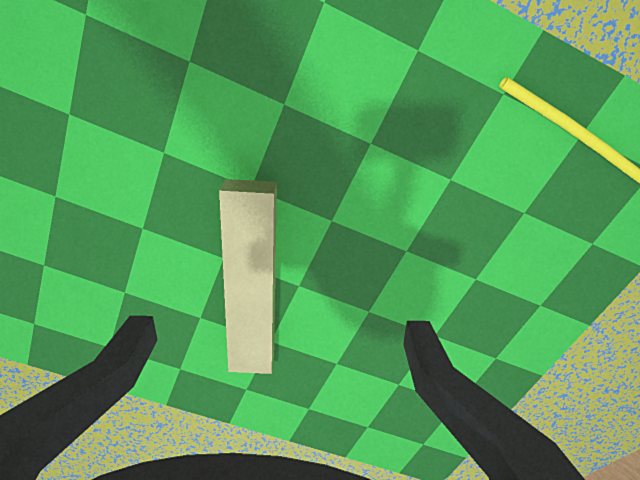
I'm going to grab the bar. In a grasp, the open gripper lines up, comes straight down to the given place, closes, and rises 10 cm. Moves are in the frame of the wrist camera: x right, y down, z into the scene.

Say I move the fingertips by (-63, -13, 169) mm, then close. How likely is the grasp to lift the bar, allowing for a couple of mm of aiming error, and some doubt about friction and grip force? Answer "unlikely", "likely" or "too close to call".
unlikely
